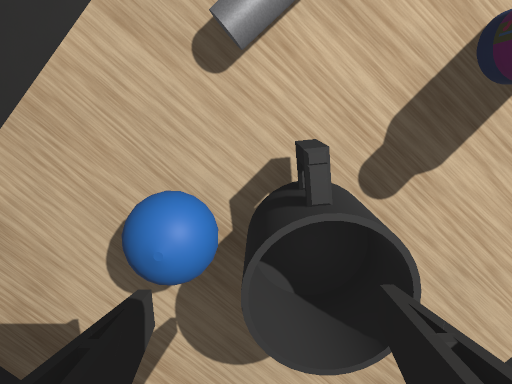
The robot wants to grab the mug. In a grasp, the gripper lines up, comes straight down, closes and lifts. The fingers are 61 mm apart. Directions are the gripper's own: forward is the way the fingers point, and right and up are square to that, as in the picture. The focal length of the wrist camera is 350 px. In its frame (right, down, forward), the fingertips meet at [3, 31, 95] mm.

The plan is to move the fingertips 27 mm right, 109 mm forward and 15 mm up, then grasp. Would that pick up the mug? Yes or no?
Yes

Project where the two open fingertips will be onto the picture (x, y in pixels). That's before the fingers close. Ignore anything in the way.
[256, 176] and [365, 173]

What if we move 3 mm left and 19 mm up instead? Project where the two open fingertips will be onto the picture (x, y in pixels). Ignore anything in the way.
[135, 242] and [371, 236]

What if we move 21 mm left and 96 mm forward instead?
[167, 210] and [280, 207]
